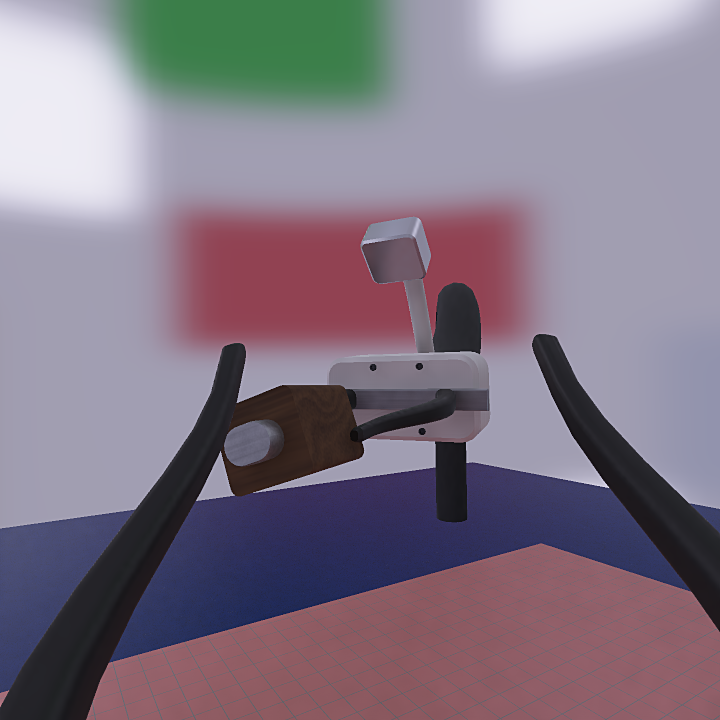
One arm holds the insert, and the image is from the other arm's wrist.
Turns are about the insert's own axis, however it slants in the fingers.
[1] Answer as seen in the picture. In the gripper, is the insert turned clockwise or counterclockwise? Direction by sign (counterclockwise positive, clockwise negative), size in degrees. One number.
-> 19
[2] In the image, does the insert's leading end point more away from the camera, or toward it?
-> Toward
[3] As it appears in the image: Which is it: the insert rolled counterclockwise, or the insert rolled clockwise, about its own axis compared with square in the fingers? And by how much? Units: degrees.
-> Counterclockwise, 19 deg
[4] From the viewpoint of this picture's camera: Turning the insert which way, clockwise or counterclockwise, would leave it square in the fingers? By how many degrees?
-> Clockwise, 19 deg
